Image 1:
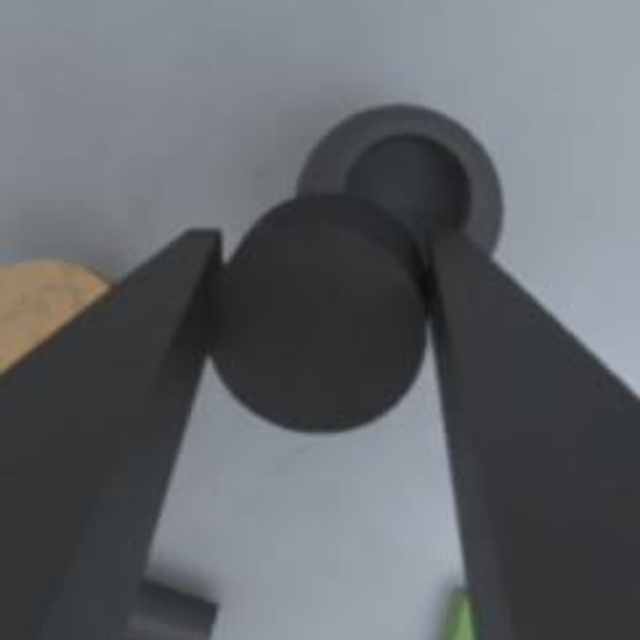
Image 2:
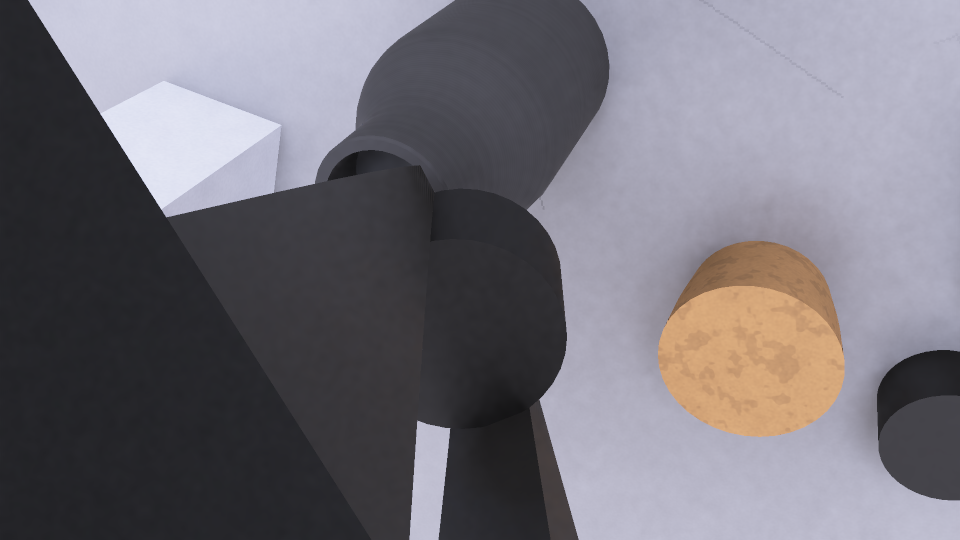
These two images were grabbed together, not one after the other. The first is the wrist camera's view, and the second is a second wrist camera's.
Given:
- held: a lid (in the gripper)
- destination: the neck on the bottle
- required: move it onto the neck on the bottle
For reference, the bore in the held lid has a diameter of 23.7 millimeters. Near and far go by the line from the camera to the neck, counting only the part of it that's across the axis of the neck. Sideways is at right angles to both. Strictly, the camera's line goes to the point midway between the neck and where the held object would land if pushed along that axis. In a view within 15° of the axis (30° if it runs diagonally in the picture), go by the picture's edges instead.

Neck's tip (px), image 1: (407, 198)
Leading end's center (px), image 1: (329, 287)
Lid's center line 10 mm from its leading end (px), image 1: (321, 313)
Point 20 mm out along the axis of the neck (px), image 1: (415, 188)
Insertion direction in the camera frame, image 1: [0.00, 0.01, 1.00]
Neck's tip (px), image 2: (382, 209)
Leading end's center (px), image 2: (464, 278)
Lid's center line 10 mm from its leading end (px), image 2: (460, 312)
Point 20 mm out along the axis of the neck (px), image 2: (319, 273)
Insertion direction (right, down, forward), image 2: [0.32, -0.47, 0.82]
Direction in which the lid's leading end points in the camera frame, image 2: [0.04, -0.44, 0.90]
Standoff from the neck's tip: 9.0 mm
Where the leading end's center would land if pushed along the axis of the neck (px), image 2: (485, 248)
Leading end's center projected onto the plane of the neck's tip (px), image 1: (331, 285)
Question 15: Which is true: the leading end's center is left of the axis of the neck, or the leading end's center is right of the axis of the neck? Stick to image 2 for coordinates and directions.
Right
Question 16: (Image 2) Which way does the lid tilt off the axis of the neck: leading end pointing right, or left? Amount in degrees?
11° left
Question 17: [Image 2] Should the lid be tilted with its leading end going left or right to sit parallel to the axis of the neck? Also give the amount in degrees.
11° right
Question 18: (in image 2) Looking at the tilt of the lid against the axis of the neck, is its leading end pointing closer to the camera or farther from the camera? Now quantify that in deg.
14° farther
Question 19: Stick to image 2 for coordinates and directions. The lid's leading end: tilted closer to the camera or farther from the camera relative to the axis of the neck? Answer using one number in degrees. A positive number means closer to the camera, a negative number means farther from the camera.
-14
